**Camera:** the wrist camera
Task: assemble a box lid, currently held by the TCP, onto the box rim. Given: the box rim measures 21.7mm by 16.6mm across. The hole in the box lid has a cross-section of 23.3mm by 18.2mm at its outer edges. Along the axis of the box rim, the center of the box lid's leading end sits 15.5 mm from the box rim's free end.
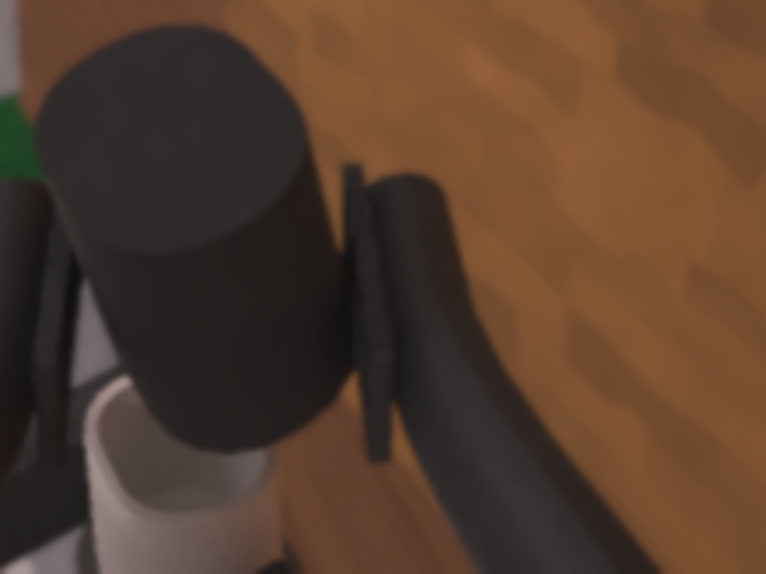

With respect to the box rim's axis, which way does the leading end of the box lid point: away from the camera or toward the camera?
away
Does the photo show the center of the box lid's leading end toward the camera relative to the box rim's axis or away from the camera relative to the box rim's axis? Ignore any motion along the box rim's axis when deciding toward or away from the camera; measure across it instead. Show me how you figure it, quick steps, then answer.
Leading end at (231, 328), box rim at (179, 438)
Gap along the axis ≈ 15.5 mm
Pushed straight on, it lands at (240, 466)
Its miss has a component of 33.8 px toward the camera
Scale that way ≈ 7.56 px/mm
Offset = 33.8 / 7.56 = 4.5 mm
Answer: toward
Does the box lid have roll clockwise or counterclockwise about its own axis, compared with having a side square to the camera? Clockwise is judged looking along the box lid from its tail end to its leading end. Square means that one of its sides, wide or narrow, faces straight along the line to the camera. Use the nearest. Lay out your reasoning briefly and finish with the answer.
Across its leading end, its midline runs from (134, 390) to (323, 269)
Square to the camera, that would run from (125, 368) to (335, 289)
So it's rolled about 15° counterclockwise
Answer: counterclockwise
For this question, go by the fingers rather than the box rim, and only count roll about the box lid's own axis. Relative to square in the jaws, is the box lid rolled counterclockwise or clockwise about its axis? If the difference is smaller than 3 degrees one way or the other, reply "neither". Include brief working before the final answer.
Across its leading end, its midline runs from (134, 390) to (323, 269)
Square in the fingers, that would run from (123, 344) to (341, 311)
So it's rolled about 29° counterclockwise
Answer: counterclockwise
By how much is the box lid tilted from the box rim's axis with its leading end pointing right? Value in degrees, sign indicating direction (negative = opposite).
10
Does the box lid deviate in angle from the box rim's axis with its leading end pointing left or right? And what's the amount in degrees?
right, 10 degrees
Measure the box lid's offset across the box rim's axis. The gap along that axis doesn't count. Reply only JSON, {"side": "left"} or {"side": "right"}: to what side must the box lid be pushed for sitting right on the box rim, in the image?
{"side": "left"}
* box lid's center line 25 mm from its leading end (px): (169, 140)
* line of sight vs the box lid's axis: 38 degrees
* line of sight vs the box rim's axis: 49 degrees
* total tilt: 18 degrees
